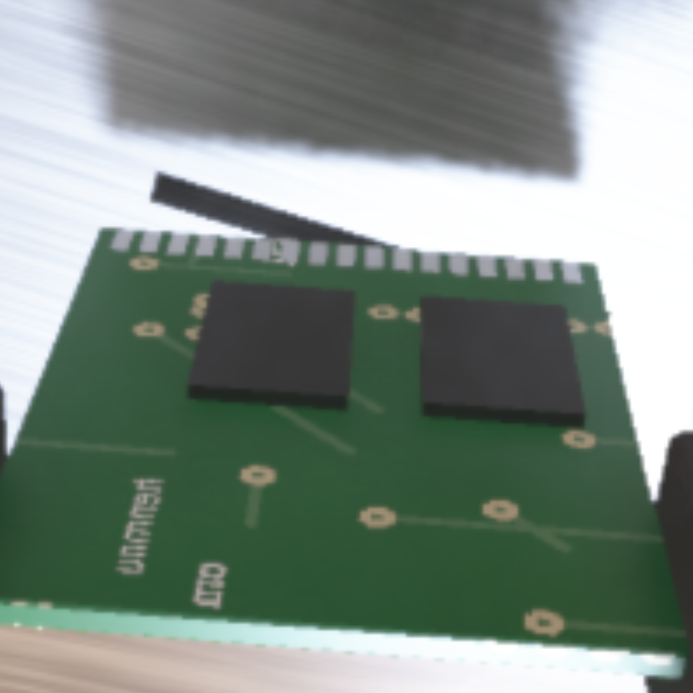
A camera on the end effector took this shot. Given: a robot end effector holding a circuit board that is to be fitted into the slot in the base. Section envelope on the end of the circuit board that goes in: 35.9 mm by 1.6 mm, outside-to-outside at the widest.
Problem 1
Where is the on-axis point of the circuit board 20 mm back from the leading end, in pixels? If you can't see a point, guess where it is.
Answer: x=336, y=384
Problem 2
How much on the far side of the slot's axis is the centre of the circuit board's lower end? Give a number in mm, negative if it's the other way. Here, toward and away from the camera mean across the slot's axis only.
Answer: -3
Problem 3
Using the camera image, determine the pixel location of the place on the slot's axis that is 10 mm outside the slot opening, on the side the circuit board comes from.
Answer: x=373, y=312
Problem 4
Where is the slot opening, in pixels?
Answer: x=381, y=257
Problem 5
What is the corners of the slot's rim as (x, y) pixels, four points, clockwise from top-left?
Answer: x=156, y=170, x=613, y=312, x=600, y=341, x=148, y=201
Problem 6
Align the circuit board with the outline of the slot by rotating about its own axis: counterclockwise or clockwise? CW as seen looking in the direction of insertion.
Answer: Clockwise
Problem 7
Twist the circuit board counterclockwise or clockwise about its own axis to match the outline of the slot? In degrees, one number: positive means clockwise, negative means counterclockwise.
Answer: 13
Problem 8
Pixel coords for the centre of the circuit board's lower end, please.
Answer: x=347, y=253
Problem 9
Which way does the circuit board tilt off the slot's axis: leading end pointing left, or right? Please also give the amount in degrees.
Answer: 3° left
